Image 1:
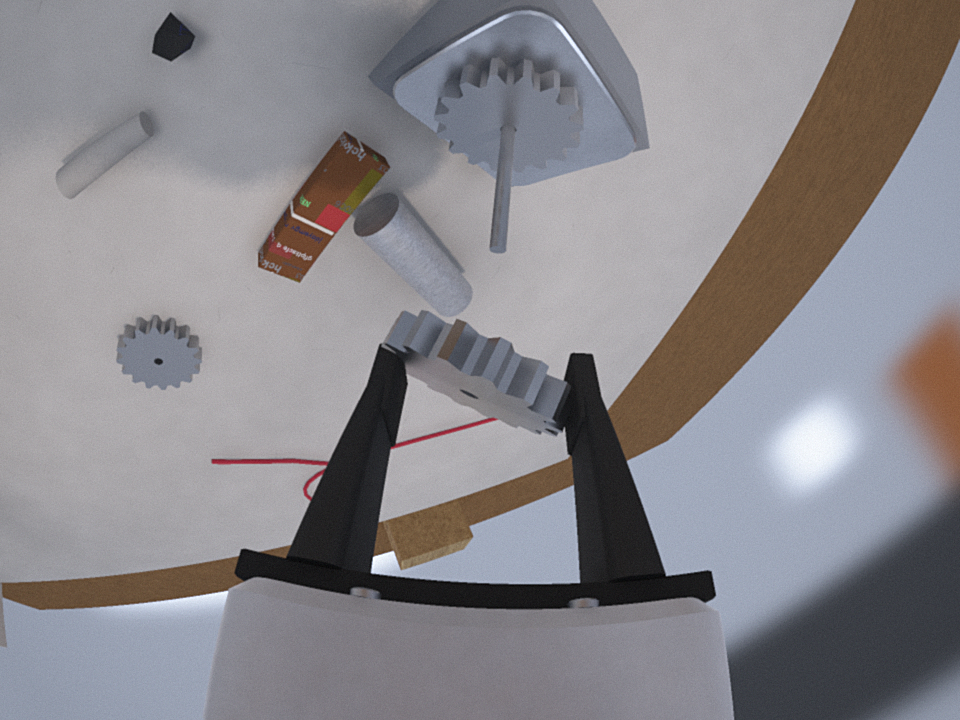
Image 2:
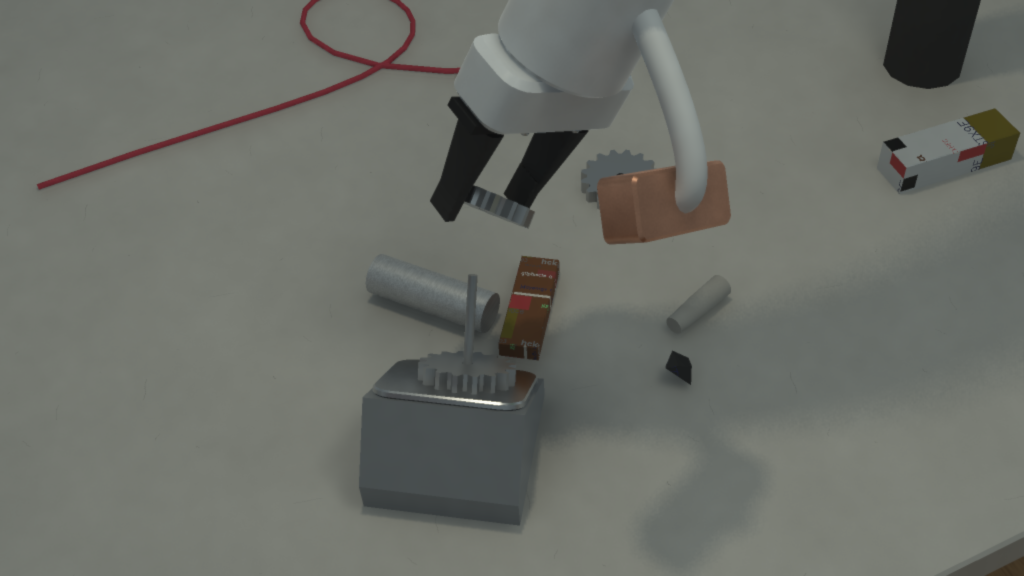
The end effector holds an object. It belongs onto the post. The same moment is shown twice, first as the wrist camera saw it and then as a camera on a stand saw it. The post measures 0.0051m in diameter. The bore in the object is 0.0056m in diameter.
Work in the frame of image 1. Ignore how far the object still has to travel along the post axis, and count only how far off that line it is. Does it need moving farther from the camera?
Yes.
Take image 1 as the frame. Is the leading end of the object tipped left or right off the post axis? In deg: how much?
right, 20 degrees
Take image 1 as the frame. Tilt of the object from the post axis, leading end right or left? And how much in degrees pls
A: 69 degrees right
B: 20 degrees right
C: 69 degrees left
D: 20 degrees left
B
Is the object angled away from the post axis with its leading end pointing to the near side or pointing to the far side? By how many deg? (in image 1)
far side, 6 degrees
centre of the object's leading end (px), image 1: (483, 363)
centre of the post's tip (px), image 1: (497, 249)
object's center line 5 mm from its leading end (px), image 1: (476, 379)
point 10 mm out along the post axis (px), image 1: (495, 280)
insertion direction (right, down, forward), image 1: [0.08, -0.98, 0.20]
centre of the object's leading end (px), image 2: (482, 209)
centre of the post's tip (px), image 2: (472, 274)
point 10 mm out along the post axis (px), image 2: (473, 256)
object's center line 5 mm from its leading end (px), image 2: (485, 201)
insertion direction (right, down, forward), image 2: [-0.06, 0.98, 0.20]
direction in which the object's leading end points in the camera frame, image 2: [-0.38, 0.93, 0.02]
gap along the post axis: 35.3 mm
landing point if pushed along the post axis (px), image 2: (478, 275)
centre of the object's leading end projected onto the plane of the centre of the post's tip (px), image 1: (494, 244)
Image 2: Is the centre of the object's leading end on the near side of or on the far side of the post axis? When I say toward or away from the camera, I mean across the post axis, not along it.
near side
